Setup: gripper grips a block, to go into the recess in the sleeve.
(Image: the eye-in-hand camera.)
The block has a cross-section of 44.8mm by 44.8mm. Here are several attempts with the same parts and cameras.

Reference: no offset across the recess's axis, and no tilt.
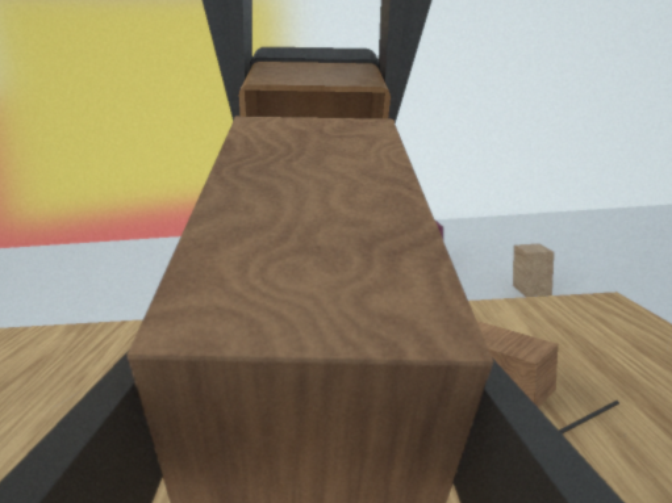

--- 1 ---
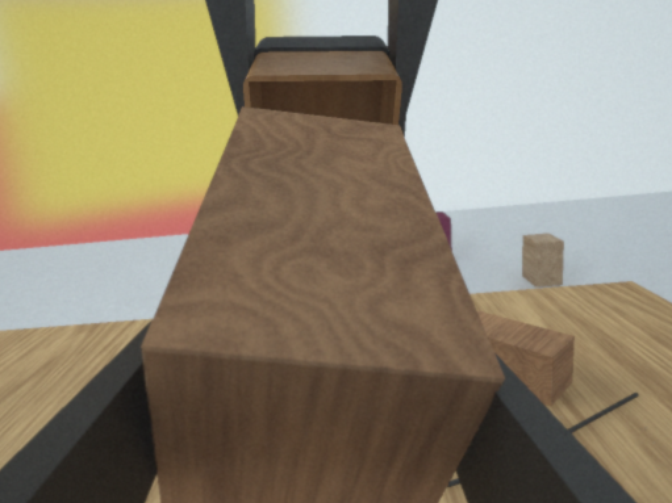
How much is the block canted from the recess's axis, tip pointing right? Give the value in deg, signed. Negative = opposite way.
0

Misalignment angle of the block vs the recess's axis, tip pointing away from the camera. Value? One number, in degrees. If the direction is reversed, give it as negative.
0
